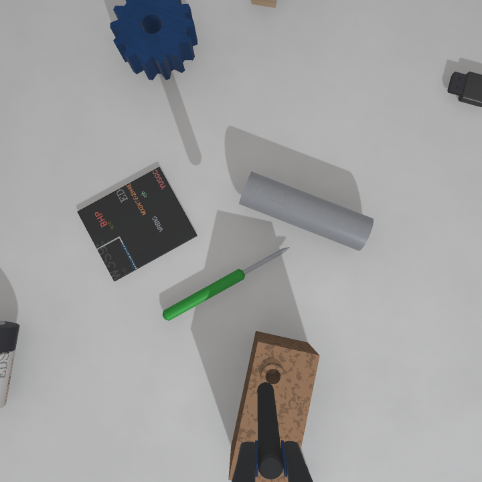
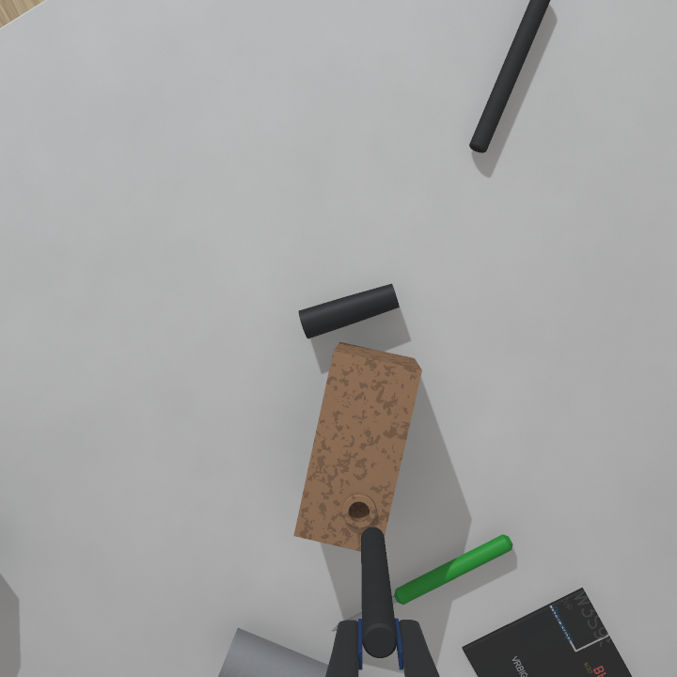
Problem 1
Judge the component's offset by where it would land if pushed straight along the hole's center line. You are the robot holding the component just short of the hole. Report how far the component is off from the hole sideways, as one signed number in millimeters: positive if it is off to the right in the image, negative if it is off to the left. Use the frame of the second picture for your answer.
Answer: +5 mm

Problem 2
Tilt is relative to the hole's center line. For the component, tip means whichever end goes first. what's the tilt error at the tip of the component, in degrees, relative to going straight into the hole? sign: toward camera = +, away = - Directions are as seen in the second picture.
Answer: -4°

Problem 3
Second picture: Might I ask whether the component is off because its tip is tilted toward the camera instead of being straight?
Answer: No
